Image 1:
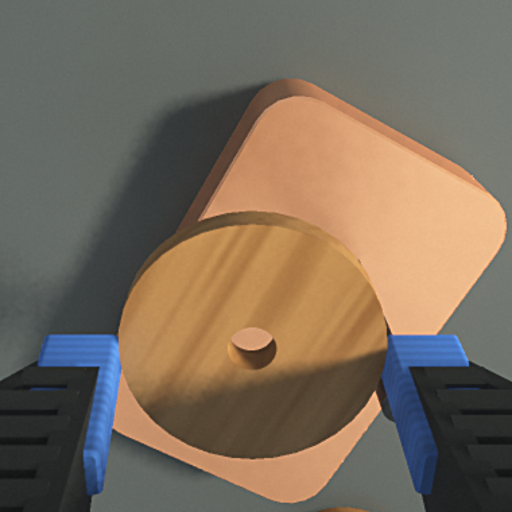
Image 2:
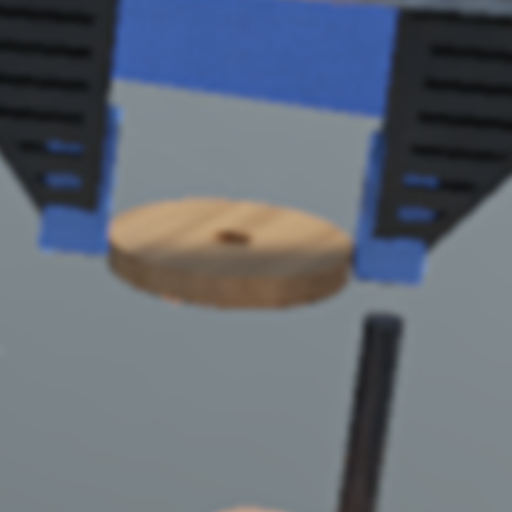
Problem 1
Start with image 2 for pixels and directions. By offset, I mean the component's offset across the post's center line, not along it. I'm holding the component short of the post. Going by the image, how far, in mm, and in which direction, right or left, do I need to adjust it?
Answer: 24 mm, right
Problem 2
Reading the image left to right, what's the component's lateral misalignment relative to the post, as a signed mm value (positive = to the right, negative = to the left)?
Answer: -24 mm
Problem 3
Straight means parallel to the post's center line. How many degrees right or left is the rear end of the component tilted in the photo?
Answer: 2° left.
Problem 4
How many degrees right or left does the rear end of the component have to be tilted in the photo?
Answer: 2° right.
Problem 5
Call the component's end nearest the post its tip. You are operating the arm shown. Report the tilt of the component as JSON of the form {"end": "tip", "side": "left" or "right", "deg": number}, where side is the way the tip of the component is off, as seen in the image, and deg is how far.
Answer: {"end": "tip", "side": "right", "deg": 2}
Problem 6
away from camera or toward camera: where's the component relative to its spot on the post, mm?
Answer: away from camera, 12 mm
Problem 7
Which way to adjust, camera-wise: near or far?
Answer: Near.
